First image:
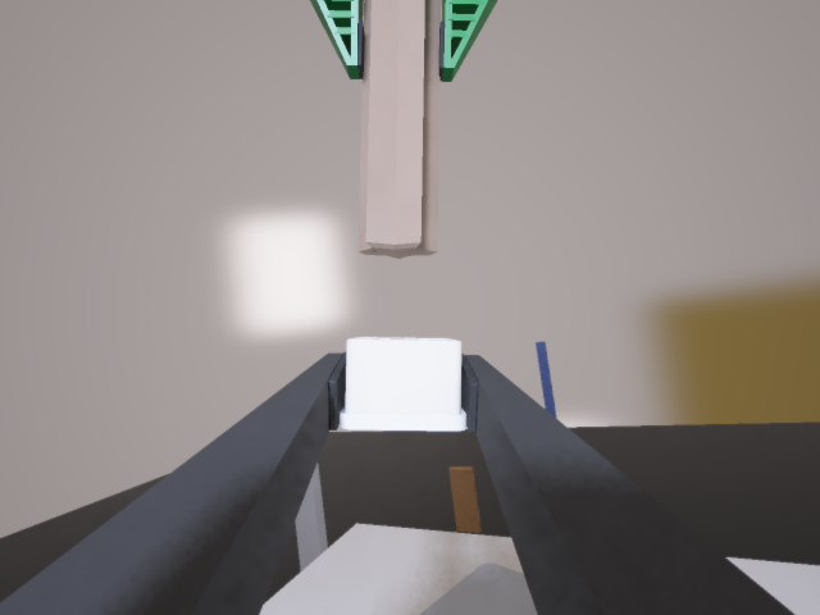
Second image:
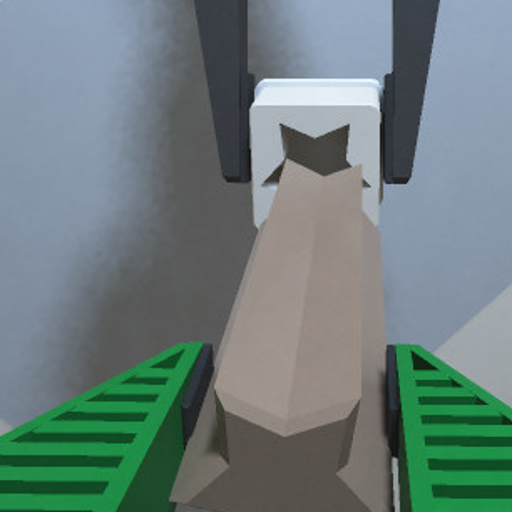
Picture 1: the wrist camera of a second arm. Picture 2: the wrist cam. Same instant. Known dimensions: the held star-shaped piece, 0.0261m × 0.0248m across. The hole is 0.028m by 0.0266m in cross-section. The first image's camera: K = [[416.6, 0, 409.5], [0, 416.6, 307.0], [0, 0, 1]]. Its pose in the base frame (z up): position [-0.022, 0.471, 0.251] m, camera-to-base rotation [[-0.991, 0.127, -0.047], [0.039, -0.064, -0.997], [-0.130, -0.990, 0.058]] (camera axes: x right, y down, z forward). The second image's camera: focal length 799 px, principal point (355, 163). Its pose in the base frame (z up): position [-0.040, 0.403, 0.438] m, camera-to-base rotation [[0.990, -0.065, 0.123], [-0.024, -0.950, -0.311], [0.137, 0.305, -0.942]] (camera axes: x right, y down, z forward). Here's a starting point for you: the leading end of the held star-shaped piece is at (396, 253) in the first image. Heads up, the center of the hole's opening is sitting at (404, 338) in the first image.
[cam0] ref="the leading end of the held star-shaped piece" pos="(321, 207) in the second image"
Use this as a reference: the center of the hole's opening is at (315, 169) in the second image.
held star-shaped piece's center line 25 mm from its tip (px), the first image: (398, 175)
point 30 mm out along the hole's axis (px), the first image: (406, 244)
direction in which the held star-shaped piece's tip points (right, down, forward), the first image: [-0.02, 1.00, -0.05]
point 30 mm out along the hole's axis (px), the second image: (307, 212)
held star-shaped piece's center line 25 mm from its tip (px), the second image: (315, 254)
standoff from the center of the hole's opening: 27 mm
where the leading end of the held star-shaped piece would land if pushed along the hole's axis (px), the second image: (327, 169)
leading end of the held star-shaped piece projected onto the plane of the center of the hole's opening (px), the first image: (394, 338)
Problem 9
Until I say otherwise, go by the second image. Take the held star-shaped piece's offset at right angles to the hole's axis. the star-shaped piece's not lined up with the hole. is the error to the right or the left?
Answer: to the right
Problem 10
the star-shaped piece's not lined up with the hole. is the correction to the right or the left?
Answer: to the left
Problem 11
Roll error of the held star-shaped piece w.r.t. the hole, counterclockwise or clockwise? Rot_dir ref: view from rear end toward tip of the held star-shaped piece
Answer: clockwise
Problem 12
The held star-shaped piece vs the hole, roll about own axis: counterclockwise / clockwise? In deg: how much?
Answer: clockwise, 4 degrees
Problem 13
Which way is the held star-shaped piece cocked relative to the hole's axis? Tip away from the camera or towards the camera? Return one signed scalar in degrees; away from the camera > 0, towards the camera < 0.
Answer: 0
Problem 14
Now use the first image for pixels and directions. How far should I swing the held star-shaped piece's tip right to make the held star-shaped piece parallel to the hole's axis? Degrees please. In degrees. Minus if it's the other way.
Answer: 0
